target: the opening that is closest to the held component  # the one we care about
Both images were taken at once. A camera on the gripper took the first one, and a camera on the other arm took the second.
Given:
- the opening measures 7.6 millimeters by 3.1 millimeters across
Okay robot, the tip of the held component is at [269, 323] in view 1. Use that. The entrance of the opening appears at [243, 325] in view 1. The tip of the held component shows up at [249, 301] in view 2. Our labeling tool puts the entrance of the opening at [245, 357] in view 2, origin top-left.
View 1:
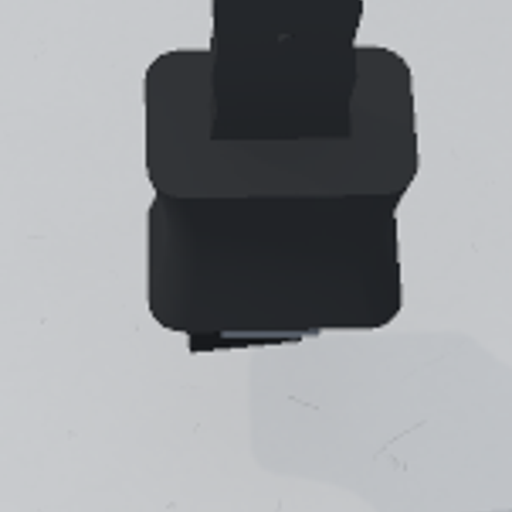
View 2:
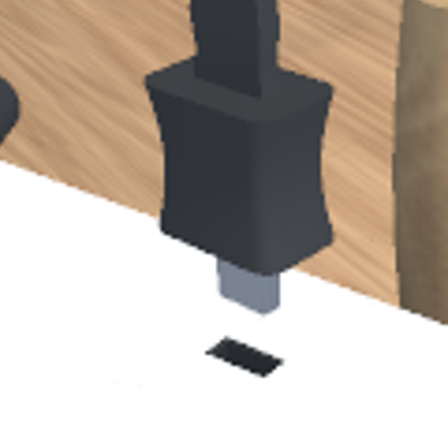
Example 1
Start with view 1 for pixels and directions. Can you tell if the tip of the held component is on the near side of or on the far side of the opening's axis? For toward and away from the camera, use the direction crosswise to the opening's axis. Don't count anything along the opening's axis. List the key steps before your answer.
View 1: tip at [269, 323], opening at [243, 325]
View 2: tip at [249, 301], opening at [245, 357]
Let g be the gap along the axis, d the offset away from view 1's camera, and s the offset to the right in view 1
s ≈ 2.0 mm
In view 1 it looks 0.2 mm out along the axis: 0.55 g + 0.83 d - 0.01 s = 0.2
In view 2 it looks 6.1 mm out along the axis: 0.81 g - 0.39 d + 0.44 s = 6.1
Solving: g = 5.0 mm, d = -3.0 mm
=> near side

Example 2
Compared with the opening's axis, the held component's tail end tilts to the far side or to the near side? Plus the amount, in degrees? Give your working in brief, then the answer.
If it were straight, the held component would be seen about 33° from end-on
It's seen about 32° from end-on
Its tail end leans 33 - 32 = 1° to the near side, so its tip points to the far side
=> 1° to the near side

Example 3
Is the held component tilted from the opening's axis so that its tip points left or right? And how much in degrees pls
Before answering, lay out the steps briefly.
Tip at [269, 323]
30 mm back along its center line: [282, 75]
If it were straight, that would be at [274, 63]
The difference has a component of 8.0 px right
At about 15.65 px/mm, that's 8.0 / 15.65 = 0.5 mm
Its tail end leans asin(0.5 / 30) = 1° that way, so its tip points left
=> 1° left

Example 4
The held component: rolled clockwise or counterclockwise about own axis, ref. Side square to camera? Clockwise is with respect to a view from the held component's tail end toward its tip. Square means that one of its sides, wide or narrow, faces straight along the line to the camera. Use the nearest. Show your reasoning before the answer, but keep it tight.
Across its tip, its midline runs from [221, 324] to [318, 322]
Square to the camera, that would run from [221, 320] to [318, 325]
So it's rolled about 5° counterclockwise
=> counterclockwise

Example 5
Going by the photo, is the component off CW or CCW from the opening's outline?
It's off 5° CW.

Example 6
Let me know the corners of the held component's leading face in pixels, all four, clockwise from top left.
[220, 309], [317, 307], [319, 337], [221, 339]

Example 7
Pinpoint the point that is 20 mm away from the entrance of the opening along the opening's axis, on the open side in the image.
[243, 164]

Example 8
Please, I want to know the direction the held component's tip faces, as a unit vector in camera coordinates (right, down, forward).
[0.00, 0.57, 0.82]

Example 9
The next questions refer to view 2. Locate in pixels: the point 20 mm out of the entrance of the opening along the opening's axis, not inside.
[232, 197]

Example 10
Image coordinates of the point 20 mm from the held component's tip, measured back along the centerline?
[240, 132]

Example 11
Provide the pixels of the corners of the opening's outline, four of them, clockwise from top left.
[209, 352], [227, 339], [280, 361], [263, 375]

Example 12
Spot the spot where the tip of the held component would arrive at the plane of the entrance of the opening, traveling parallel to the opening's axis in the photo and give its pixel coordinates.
[252, 338]

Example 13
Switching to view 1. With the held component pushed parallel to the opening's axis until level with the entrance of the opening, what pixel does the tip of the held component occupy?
[269, 360]
